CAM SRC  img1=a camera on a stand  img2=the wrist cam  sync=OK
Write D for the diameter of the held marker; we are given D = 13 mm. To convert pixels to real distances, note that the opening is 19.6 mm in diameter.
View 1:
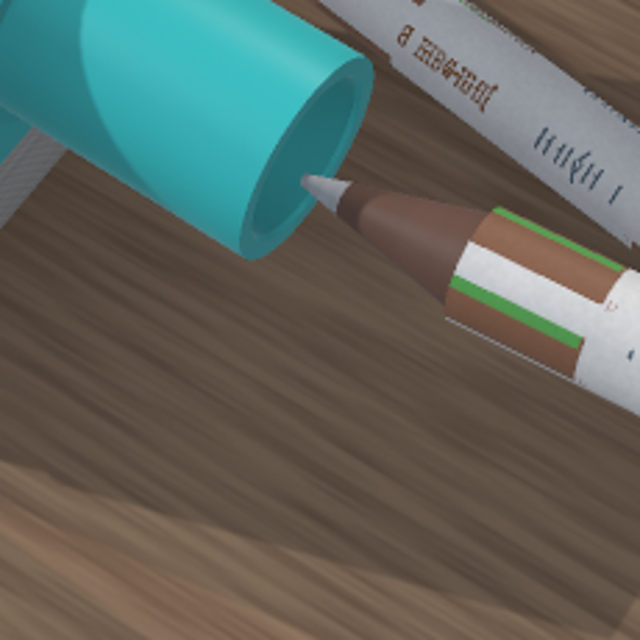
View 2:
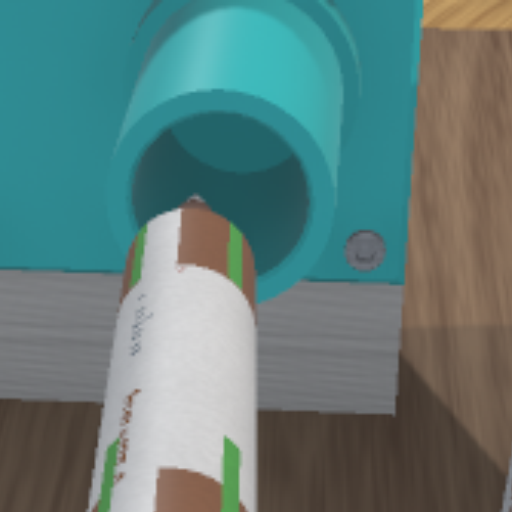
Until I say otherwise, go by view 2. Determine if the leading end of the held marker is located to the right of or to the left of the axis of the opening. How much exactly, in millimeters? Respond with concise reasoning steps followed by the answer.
Leading end at (195, 200), opening at (219, 203)
Gap along the axis ≈ 1.2 mm
Pushed straight in, it lands at (196, 196)
Its miss has a component of 24.2 px left
Scale that way ≈ 9.12 px/mm
Offset = 24.2 / 9.12 = 2.7 mm
Answer: Left, 2.7 mm
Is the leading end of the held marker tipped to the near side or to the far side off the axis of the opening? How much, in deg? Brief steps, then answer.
If it were straight, the held marker would be seen about 24° from end-on
It's seen about 19° from end-on
Its tail end leans 24 - 19 = 5° to the near side, so its leading end points to the far side
Answer: Far side, 5 degrees
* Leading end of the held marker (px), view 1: (303, 179)
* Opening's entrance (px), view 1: (308, 158)
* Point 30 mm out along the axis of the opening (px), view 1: (544, 302)
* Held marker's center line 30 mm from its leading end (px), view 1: (551, 301)
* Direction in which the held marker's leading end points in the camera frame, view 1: [-0.87, -0.40, 0.29]
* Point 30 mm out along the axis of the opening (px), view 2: (195, 328)
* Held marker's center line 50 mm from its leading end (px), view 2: (181, 395)
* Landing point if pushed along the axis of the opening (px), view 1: (294, 173)
